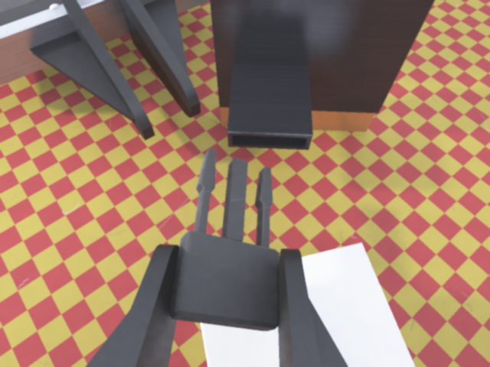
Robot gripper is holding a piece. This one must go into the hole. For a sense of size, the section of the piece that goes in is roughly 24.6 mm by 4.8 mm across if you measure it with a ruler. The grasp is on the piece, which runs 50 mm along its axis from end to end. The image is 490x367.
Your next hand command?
Roll the piece 24.7° counterclockwise, as seen from its tail end. Shift the piece 10.0 mm right. Then guide it straight in.
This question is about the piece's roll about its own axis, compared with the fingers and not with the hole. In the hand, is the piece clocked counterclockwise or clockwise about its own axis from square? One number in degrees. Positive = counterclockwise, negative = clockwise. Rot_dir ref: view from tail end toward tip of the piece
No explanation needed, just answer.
-24.7
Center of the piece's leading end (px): (238, 162)
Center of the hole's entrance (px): (269, 141)
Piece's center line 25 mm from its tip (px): (232, 232)
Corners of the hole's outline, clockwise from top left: (231, 135), (307, 138), (305, 148), (232, 145)
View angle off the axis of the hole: 53.2°
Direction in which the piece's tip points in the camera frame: [0.05, -0.85, 0.52]
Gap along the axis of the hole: 9.0 mm
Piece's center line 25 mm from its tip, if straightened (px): (233, 233)
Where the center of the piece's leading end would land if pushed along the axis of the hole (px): (239, 140)
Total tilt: 1.9°
